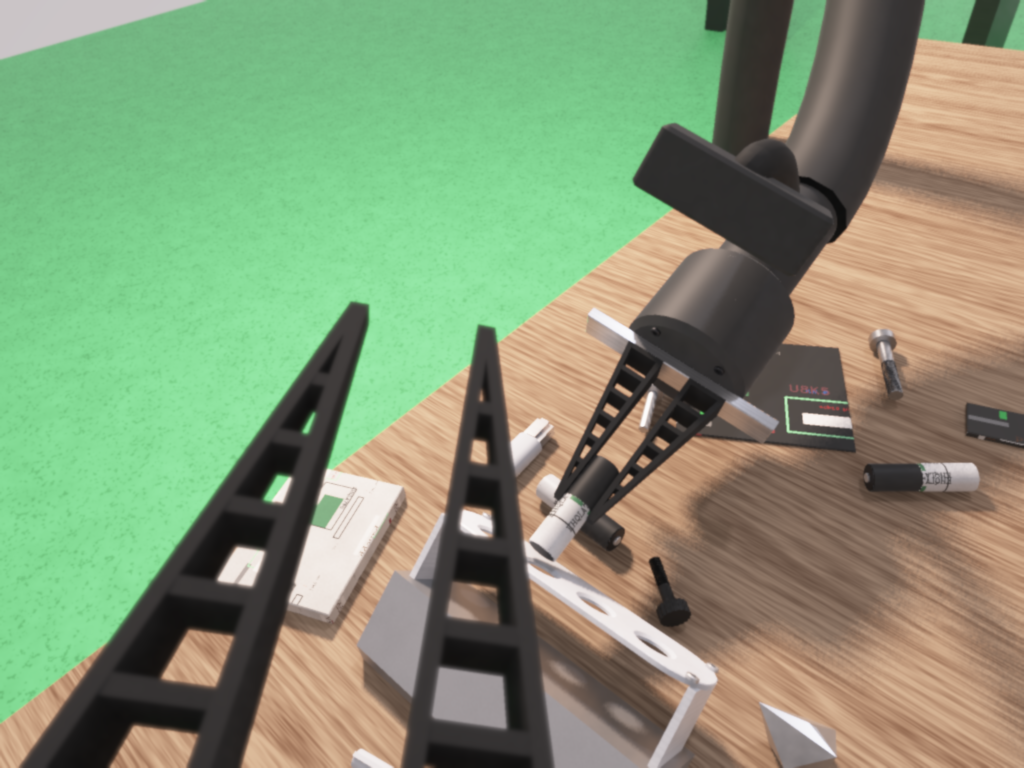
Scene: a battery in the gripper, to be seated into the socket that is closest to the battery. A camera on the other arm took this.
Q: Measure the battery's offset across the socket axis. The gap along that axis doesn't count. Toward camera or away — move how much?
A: 4 mm toward the camera.
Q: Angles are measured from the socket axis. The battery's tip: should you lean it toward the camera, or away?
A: away
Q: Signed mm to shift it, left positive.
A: -4 mm
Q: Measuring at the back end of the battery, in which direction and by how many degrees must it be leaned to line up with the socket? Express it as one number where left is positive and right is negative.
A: +9.7°
